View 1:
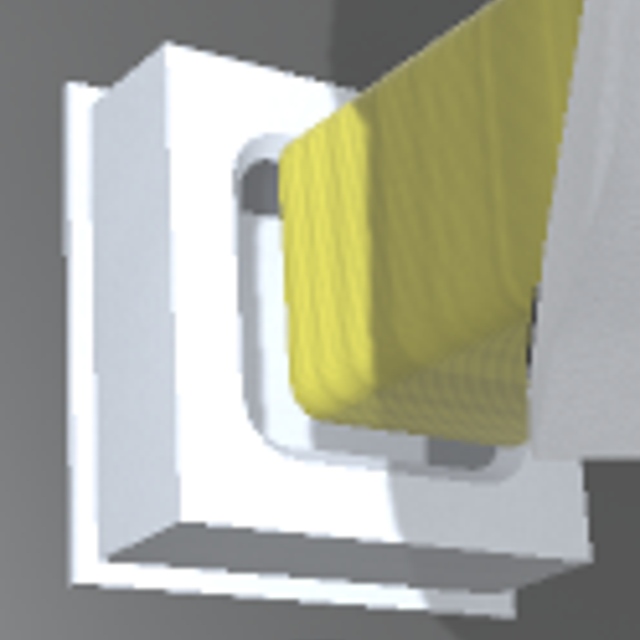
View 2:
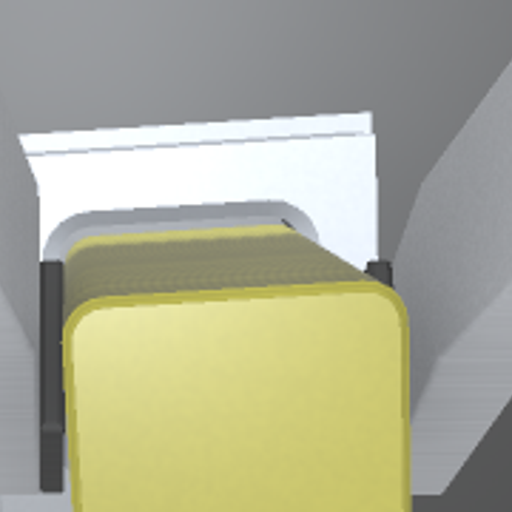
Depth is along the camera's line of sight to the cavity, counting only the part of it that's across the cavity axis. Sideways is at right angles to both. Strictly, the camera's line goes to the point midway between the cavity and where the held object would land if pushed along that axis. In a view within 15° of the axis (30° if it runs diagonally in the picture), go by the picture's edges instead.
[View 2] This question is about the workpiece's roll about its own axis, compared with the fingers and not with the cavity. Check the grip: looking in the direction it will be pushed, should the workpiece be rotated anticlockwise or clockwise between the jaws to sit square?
It should be rotated clockwise between the jaws.
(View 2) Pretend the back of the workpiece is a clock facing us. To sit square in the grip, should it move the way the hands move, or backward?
It should move the way the hands move, 4°.
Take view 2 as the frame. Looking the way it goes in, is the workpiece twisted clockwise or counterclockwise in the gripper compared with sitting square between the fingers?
It's twisted counterclockwise in the gripper.
